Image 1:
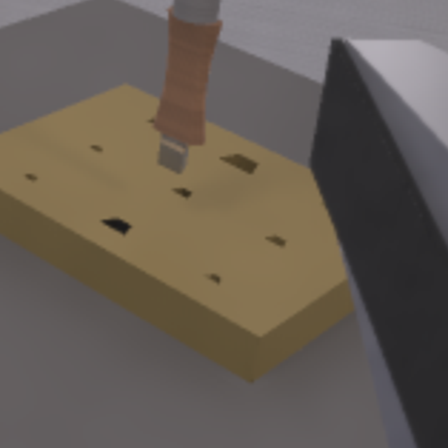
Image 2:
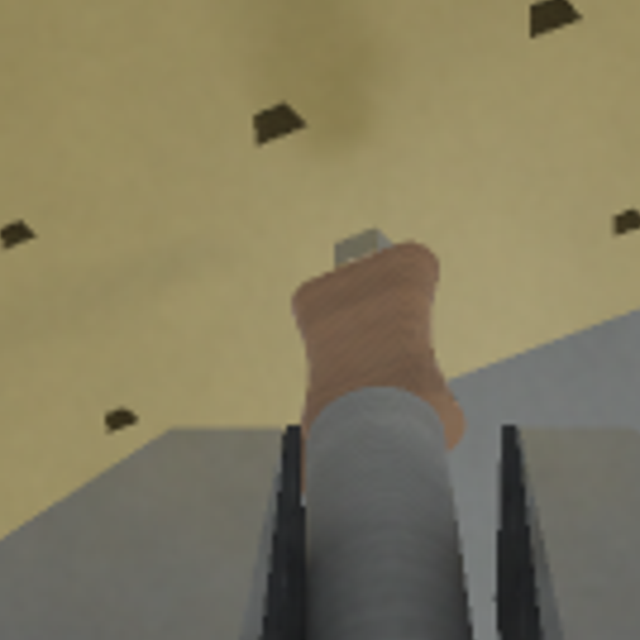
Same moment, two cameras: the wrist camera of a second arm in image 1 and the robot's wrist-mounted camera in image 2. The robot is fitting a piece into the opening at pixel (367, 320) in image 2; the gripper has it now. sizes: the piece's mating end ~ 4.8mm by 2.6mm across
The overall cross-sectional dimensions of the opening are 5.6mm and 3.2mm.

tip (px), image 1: (173,167)
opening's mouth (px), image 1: (118,224)
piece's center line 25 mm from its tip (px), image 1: (194,21)
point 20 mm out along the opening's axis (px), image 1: (130,114)
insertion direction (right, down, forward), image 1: [-0.03, 0.88, 0.47]
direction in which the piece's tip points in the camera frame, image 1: [-0.06, 0.90, 0.44]
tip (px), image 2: (362,251)
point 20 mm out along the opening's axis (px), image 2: (385,466)
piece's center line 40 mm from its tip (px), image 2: (386,598)
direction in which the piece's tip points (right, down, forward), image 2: [-0.05, -0.55, 0.83]
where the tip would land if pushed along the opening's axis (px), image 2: (355,199)
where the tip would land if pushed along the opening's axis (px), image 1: (167,213)
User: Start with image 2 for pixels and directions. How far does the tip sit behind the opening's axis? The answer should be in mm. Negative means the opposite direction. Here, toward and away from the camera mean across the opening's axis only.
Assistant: -9.6
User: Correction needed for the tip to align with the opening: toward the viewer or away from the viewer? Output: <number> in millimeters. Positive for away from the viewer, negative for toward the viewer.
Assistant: 9.6
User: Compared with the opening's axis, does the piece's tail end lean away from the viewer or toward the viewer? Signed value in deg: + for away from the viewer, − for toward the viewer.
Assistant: -2
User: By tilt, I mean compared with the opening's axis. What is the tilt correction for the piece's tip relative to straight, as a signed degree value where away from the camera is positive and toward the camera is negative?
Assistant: -2°
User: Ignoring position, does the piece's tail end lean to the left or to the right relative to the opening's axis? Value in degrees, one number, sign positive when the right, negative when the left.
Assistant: -1
